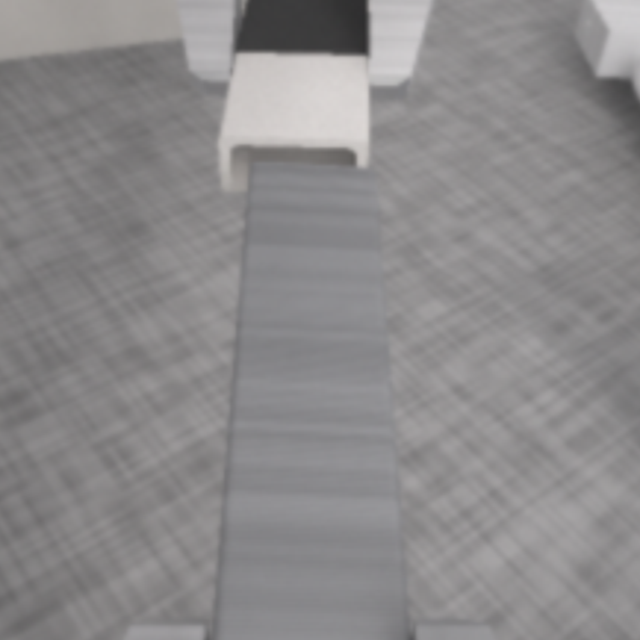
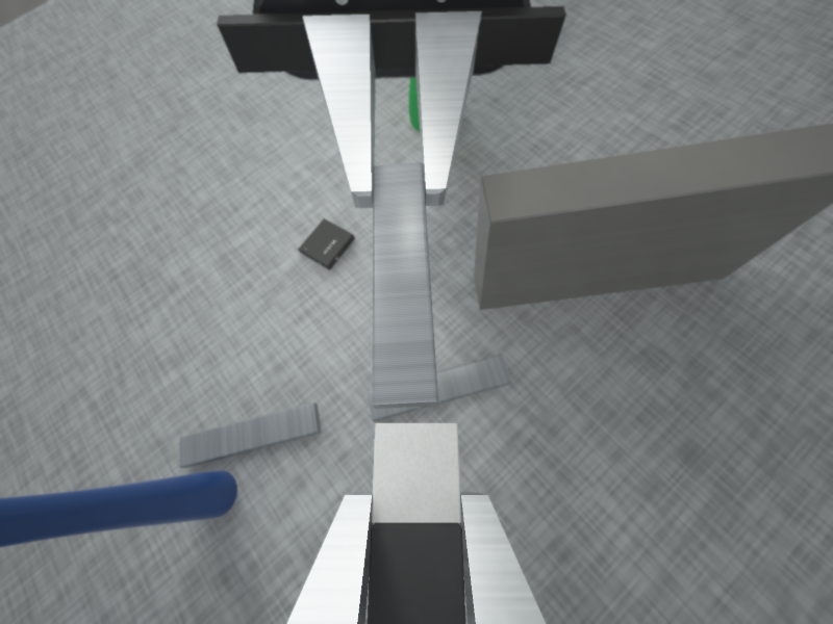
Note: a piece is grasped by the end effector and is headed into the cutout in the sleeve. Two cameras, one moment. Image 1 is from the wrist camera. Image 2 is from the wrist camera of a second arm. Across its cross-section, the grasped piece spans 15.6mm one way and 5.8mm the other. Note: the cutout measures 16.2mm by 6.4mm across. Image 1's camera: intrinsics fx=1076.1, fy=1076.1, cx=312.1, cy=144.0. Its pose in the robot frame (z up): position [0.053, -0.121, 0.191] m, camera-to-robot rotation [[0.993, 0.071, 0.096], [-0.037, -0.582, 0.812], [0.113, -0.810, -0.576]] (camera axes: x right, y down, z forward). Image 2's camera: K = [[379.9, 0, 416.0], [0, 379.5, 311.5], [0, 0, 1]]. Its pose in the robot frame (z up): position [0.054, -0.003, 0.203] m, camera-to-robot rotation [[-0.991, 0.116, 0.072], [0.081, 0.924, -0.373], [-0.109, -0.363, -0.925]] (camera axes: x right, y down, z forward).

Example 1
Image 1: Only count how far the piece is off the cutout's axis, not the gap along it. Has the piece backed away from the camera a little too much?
No
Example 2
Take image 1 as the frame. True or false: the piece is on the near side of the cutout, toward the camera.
True
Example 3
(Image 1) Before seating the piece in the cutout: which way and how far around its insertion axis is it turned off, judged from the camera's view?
clockwise 4°
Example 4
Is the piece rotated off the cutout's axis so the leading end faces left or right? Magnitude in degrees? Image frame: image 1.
Left, 2°
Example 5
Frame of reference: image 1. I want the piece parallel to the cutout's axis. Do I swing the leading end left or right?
Right
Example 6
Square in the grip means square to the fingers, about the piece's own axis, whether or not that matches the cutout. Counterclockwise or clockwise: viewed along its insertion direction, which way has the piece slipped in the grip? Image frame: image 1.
It has slipped clockwise in the grip.
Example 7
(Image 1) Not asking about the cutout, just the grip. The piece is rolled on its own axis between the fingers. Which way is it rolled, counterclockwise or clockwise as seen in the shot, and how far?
Clockwise, 4°
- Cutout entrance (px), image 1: (293, 166)
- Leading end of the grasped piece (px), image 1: (311, 183)
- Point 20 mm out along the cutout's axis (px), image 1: (283, 275)
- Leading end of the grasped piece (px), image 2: (405, 405)
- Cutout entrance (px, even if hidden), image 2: (416, 425)
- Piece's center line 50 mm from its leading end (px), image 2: (400, 230)
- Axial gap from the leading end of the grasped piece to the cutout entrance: 4.5 mm
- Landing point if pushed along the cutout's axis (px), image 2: (405, 424)
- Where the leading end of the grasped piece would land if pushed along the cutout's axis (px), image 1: (313, 160)
